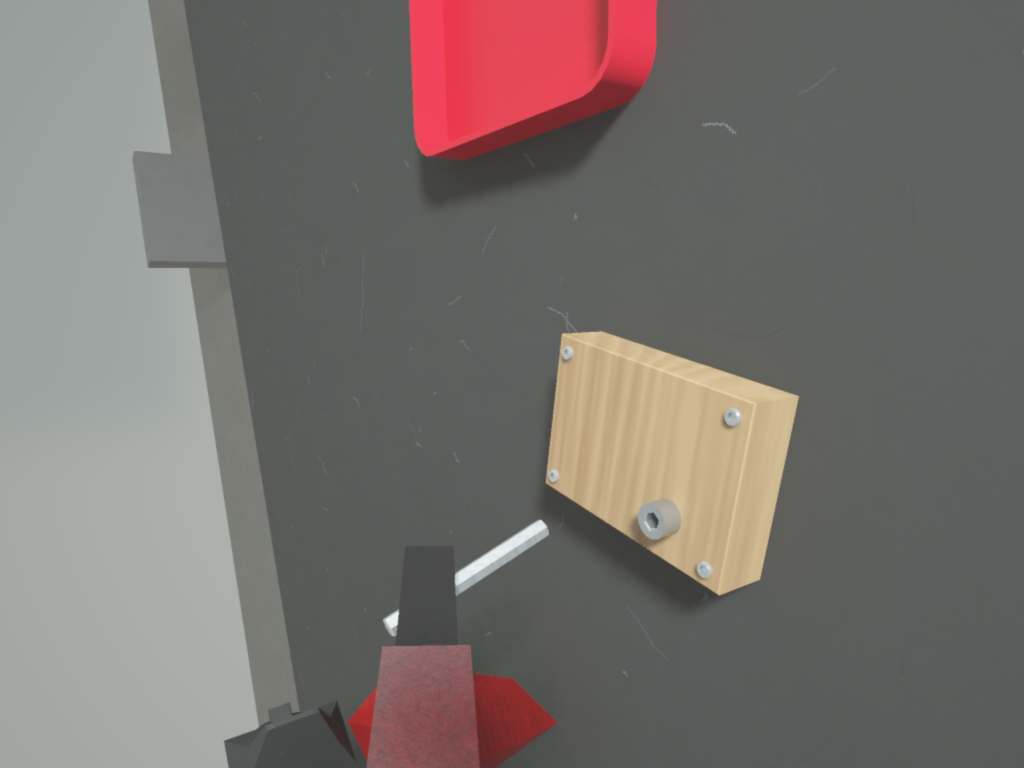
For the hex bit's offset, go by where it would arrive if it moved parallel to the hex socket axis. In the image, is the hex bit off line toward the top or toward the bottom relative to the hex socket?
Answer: Toward the top

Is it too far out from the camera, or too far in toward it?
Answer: Too far in toward the camera, 8.3 mm.

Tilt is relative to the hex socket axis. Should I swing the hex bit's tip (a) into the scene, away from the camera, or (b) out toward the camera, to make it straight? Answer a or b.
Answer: a

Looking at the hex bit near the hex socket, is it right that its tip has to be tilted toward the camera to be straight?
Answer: No

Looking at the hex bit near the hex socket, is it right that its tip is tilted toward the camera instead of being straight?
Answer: Yes

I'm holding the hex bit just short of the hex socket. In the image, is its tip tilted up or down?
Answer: Up

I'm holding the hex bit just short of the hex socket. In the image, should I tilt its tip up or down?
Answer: Down
